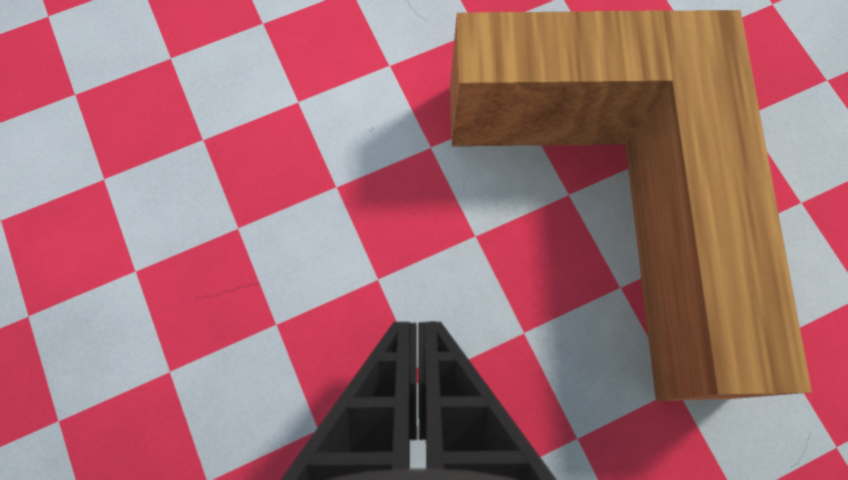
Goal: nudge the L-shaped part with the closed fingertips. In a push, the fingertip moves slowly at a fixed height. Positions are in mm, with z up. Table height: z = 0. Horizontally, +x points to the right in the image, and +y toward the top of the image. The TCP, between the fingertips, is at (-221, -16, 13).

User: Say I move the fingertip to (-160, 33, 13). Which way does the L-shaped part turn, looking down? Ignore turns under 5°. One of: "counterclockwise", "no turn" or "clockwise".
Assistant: counterclockwise
